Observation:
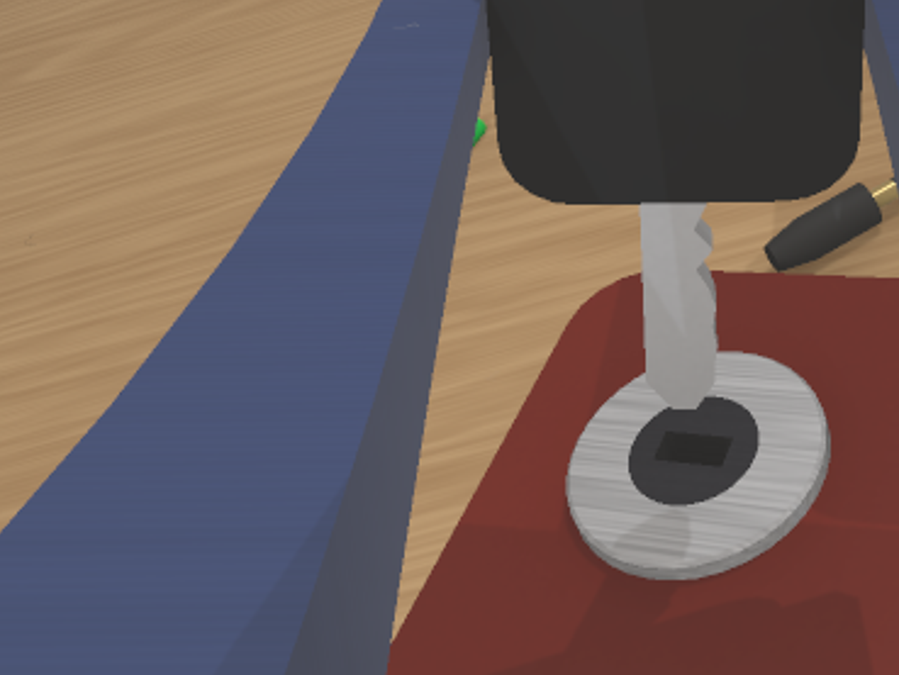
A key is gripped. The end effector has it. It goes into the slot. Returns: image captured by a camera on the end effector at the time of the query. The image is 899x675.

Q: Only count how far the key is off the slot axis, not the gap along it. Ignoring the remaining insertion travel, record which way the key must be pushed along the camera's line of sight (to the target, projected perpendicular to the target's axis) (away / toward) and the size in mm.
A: Away, 3.8 mm
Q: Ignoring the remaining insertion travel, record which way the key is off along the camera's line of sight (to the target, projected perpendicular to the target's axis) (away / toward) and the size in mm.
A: Toward, 3.8 mm
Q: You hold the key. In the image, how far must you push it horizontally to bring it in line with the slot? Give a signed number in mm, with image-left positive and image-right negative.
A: +0.9 mm
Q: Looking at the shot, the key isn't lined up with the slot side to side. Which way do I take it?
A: Left
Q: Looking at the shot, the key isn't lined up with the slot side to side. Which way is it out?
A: Right
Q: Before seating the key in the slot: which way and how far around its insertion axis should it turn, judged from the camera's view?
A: clockwise 22°
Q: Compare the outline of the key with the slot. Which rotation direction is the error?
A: Counterclockwise
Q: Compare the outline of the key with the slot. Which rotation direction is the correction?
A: Clockwise
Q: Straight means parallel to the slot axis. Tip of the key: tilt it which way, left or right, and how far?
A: 15° to the right
